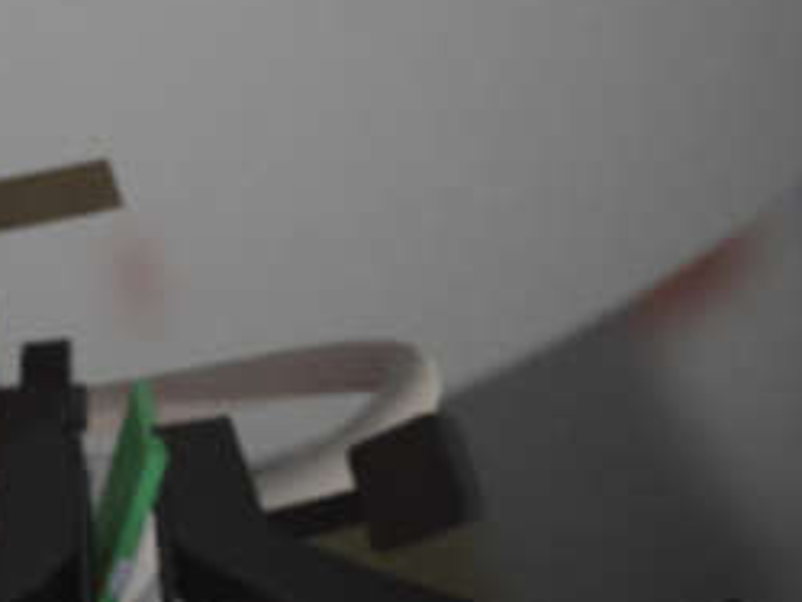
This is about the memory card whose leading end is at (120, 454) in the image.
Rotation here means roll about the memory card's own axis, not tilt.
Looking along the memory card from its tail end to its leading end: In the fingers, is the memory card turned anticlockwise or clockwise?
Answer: clockwise
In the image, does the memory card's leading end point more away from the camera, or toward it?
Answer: away
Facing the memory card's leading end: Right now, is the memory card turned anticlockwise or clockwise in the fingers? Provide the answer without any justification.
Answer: anticlockwise
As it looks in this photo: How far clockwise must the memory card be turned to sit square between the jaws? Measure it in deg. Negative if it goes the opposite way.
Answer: -18
